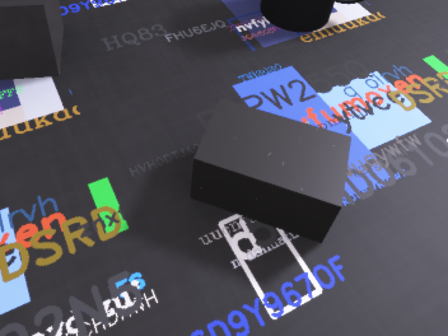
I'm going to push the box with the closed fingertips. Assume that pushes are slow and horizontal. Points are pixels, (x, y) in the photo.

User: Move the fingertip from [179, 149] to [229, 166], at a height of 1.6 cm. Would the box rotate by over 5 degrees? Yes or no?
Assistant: No
